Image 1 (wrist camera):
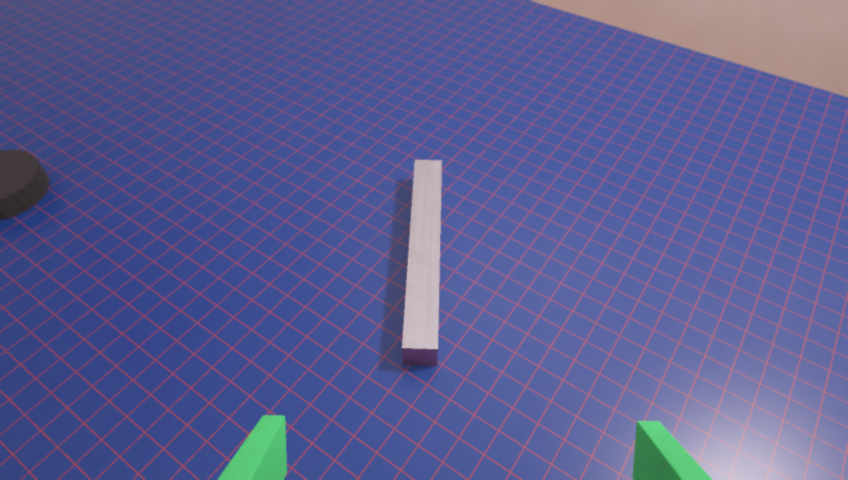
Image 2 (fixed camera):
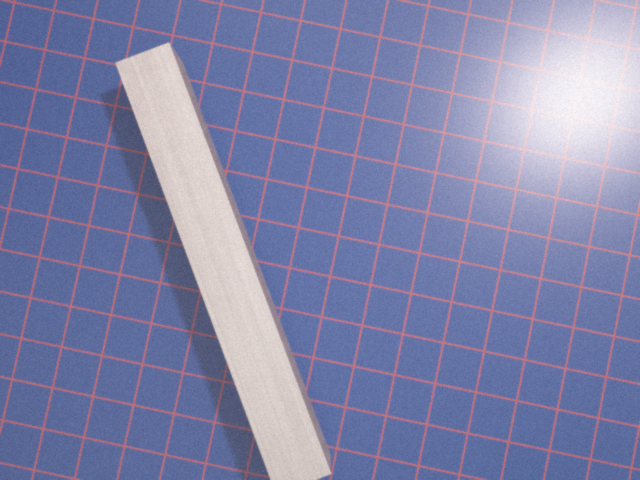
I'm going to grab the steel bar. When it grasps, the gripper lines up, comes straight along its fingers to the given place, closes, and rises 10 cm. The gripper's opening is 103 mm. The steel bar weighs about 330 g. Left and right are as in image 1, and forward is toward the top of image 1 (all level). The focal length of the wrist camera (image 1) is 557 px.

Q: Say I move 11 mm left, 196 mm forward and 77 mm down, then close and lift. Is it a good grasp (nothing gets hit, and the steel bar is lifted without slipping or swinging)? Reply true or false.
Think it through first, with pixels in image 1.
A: Open fingertips: (341, 181) and (504, 182)
Their height above the table: 18 mm
Way in: clear.
The fingers overlap it by 10 mm from their tips.
Width at the pads: 17 mm
Once gripped, the pads press on it head-on.
Weight: about 330 g
Center of mass: (424, 250)
The pads can hold that.
Answer: true

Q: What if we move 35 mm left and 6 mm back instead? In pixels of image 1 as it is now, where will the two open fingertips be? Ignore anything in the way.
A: (161, 464) and (518, 470)

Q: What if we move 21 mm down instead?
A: (298, 469) and (615, 474)
